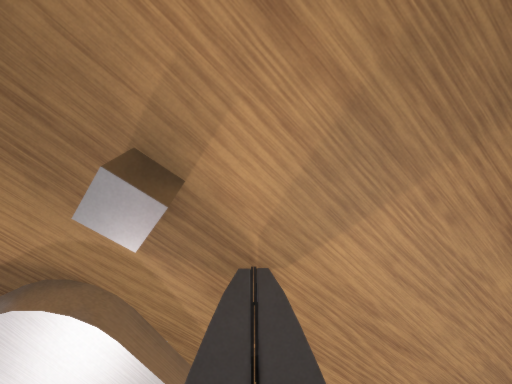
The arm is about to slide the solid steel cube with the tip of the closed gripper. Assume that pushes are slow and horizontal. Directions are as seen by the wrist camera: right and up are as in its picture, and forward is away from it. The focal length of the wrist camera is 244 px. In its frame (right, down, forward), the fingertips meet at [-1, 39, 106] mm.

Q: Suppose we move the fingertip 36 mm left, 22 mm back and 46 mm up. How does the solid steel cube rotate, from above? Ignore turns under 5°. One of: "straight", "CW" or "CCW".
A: CCW

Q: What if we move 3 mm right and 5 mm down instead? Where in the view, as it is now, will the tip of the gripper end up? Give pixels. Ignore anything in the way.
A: [260, 294]
